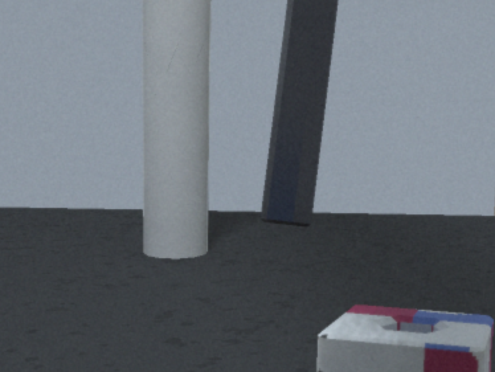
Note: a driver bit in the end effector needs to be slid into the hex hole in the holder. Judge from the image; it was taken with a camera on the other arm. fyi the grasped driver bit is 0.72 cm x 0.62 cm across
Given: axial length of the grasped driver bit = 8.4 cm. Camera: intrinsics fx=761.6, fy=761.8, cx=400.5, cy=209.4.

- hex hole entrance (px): [411, 323]
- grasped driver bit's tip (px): [285, 224]
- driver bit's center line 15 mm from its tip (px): [298, 115]
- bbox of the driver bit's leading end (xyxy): [264, 222, 306, 226]
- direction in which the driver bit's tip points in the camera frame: [-0.12, 0.99, -0.04]
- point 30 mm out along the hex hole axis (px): [423, 71]
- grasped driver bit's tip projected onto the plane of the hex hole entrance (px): [283, 295]
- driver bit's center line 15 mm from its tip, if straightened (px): [288, 113]

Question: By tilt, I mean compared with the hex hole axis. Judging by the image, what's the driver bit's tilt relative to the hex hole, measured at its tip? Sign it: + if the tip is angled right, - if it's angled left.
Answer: -5°

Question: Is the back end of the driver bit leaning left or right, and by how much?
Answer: Right, 5°

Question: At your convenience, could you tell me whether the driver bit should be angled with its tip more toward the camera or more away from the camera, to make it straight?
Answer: Away

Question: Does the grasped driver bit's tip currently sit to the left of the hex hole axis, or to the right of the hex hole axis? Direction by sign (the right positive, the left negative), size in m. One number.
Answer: -0.0166

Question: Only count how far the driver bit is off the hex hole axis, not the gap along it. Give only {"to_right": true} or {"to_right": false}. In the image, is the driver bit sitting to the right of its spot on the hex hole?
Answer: {"to_right": false}

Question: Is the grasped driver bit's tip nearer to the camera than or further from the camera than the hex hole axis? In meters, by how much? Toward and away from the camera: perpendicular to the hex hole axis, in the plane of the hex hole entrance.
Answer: 0.0145 m further
